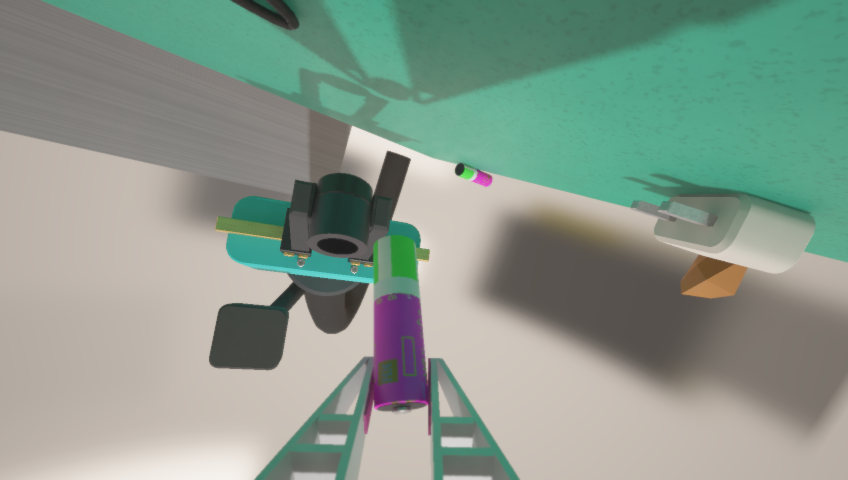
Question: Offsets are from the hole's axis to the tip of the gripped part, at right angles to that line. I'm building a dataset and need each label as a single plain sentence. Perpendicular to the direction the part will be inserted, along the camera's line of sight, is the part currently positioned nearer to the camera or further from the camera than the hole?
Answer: It is positioned nearer to the camera.
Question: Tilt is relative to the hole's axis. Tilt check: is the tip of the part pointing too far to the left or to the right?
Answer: left
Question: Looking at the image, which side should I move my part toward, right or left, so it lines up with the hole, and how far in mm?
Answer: Left, 19.6 mm
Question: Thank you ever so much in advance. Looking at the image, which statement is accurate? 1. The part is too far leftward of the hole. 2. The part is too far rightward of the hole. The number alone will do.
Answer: 2
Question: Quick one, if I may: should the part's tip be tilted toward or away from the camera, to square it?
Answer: Toward
